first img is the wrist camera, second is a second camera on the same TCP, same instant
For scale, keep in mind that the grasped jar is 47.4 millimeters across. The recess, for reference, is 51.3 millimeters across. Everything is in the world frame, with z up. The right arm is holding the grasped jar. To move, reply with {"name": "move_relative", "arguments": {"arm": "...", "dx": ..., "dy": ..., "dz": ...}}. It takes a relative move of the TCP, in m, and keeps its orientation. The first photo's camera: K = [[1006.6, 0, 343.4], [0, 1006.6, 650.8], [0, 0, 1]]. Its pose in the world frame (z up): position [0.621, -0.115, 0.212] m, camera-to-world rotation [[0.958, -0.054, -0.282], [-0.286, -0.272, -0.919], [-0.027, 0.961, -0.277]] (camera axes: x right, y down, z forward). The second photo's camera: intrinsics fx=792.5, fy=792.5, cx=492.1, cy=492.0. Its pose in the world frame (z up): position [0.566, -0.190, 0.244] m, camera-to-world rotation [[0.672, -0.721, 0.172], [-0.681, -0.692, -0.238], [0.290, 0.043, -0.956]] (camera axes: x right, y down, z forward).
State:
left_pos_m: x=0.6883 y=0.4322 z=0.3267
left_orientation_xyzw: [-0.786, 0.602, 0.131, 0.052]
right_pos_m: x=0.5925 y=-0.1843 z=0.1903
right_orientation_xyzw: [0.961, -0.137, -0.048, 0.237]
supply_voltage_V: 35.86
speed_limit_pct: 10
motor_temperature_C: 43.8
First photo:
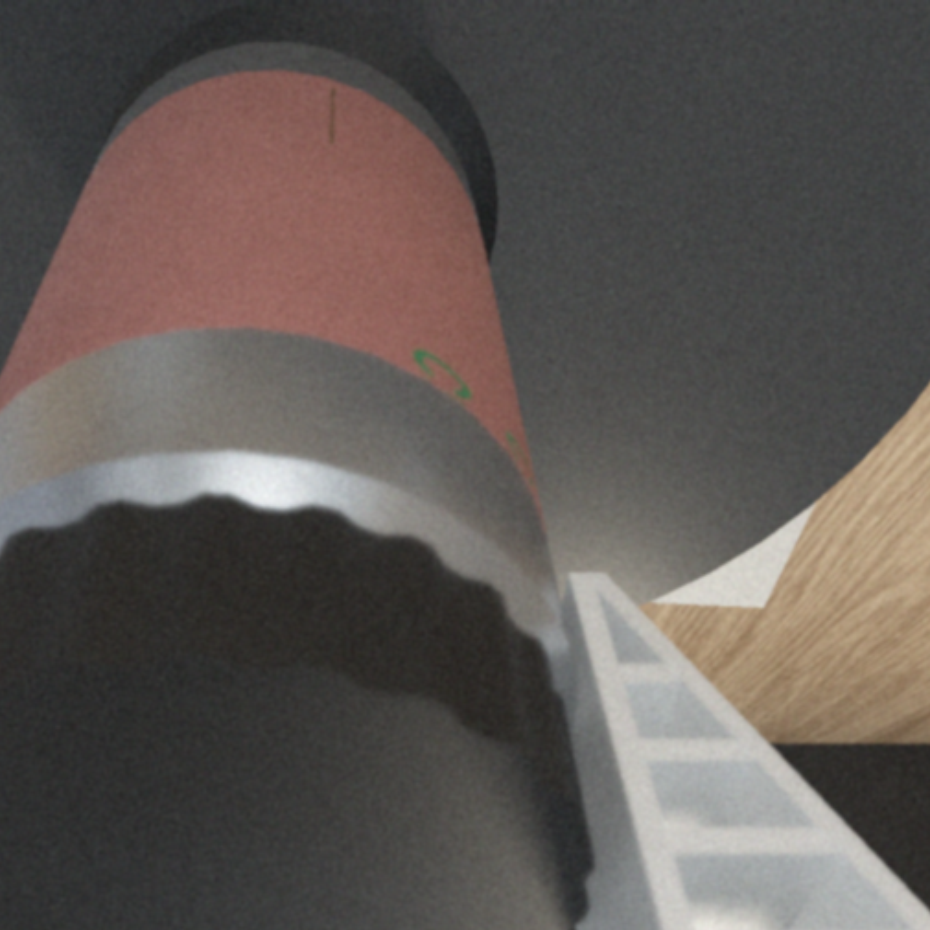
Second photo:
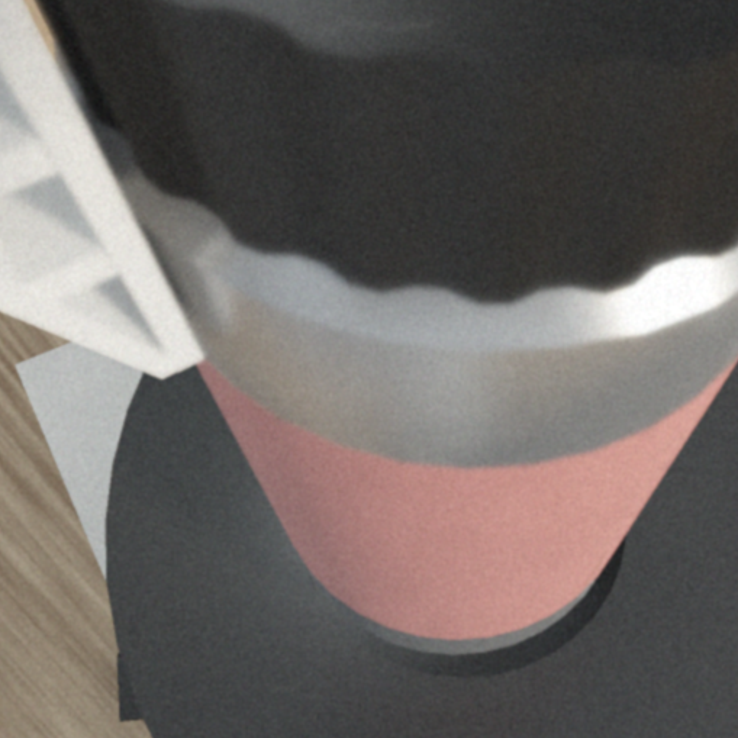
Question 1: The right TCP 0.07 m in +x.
{"name": "move_relative", "arguments": {"arm": "right", "dx": 0.0700, "dy": 0.0000, "dz": 0.0000}}
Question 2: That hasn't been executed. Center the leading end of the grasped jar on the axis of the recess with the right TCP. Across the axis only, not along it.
{"name": "move_relative", "arguments": {"arm": "right", "dx": 0.0015, "dy": -0.0008, "dz": 0.0001}}
